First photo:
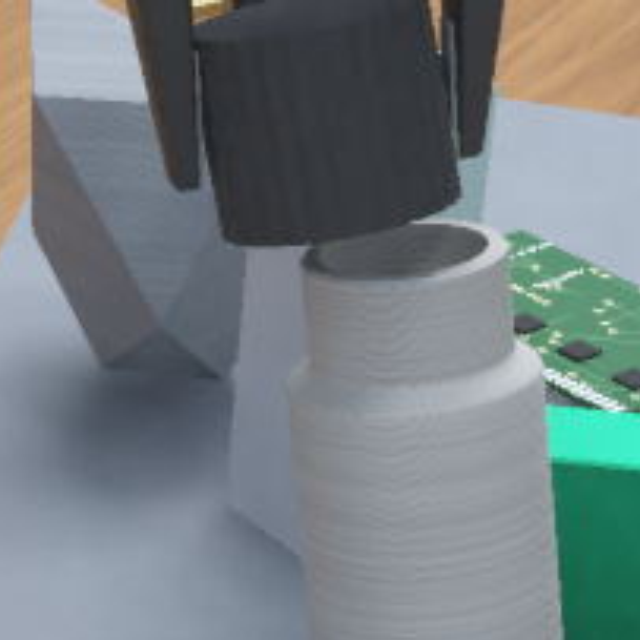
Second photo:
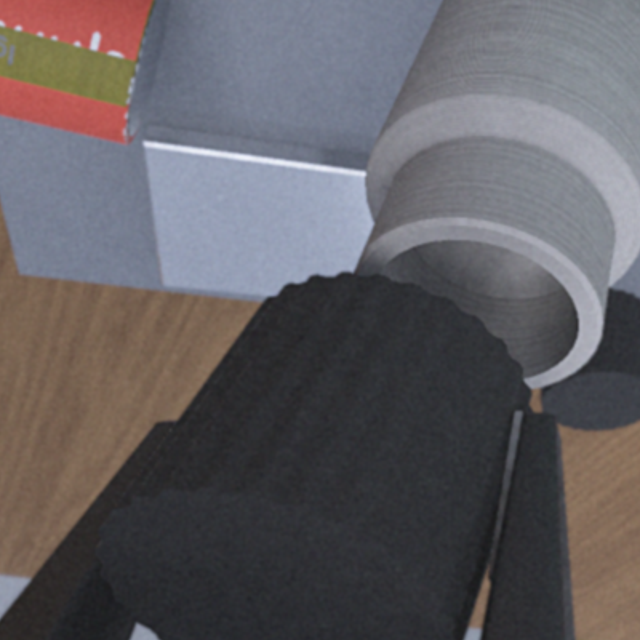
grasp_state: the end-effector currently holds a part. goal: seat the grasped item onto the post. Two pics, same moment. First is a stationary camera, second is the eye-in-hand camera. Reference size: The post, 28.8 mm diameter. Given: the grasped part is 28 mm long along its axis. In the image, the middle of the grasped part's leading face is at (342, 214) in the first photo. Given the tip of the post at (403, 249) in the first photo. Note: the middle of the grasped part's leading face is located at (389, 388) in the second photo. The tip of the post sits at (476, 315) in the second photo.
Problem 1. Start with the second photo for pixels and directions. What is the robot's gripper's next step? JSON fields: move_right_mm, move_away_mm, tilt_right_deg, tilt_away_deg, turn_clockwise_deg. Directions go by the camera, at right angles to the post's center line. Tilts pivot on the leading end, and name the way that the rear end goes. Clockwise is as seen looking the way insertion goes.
{"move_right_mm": 6.8, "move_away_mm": -7.3, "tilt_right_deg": 6, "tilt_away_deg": 4, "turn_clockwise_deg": 0}
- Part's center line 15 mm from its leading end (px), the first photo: (322, 105)
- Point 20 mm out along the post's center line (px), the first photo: (391, 107)
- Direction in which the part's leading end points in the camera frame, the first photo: [0.17, 0.92, 0.36]
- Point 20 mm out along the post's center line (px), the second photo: (434, 465)
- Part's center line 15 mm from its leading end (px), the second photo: (335, 496)
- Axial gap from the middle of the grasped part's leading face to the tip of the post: 0.007 m
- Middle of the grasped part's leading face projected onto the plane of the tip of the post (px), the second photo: (407, 338)
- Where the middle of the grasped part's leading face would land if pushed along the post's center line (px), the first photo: (346, 267)

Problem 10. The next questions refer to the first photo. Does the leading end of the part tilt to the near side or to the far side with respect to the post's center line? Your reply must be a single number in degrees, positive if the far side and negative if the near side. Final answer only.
-5.3

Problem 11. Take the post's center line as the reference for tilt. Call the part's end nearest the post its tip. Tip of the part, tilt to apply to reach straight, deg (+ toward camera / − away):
-5.3°
